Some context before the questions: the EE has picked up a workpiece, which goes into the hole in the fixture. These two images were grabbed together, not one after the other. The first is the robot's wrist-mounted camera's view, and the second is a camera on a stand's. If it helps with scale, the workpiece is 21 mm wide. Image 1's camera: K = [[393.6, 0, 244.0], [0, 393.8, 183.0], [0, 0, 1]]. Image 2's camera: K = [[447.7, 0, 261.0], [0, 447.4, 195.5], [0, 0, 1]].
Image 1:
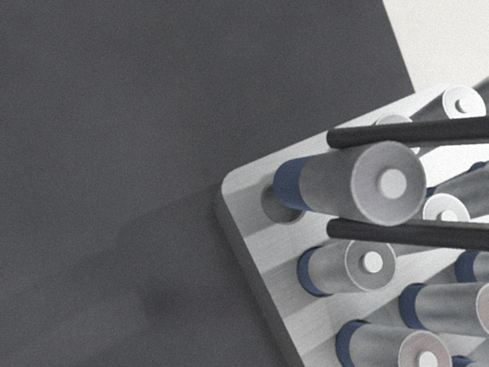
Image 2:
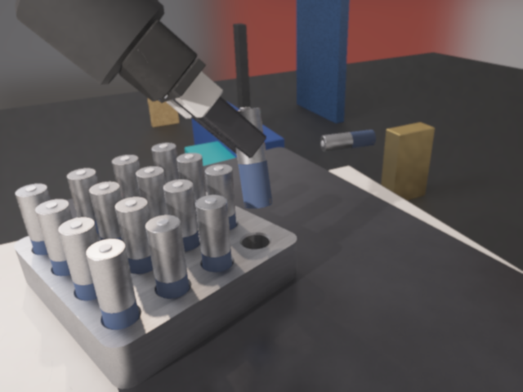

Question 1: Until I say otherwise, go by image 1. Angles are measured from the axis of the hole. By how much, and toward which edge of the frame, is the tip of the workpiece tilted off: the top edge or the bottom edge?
16.1° toward the top edge
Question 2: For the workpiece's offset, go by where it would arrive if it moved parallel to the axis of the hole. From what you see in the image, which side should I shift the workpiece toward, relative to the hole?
The right
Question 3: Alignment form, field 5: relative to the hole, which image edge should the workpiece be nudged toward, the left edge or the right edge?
Right edge
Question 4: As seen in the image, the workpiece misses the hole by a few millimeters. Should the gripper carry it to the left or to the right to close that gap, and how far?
To the right, 3.8 mm
